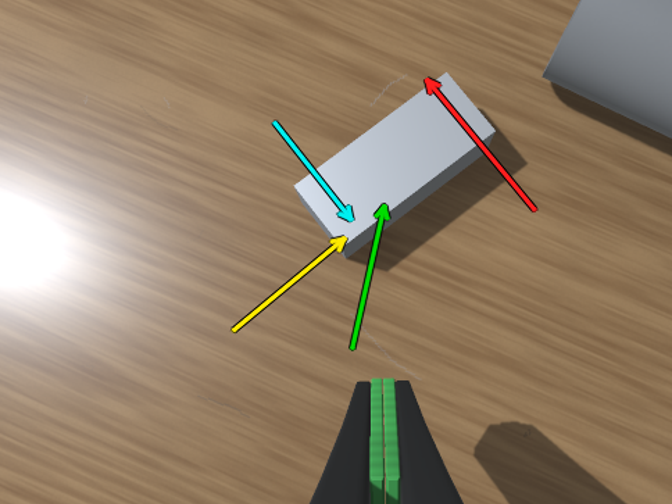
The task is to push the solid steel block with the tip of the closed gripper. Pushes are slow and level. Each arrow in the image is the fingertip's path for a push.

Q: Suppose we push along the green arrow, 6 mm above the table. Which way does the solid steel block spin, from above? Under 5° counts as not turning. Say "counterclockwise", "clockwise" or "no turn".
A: clockwise
